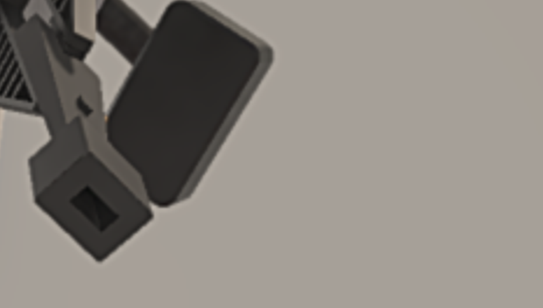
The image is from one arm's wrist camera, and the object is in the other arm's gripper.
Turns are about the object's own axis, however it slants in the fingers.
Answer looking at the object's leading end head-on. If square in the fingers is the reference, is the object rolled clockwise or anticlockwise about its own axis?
clockwise
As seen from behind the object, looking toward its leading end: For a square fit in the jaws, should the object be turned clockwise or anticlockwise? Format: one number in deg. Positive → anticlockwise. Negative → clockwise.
-18
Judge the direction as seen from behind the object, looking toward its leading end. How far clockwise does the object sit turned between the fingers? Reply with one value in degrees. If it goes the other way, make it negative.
-18
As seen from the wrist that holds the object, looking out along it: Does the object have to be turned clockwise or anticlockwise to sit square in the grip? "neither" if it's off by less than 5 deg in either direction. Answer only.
clockwise
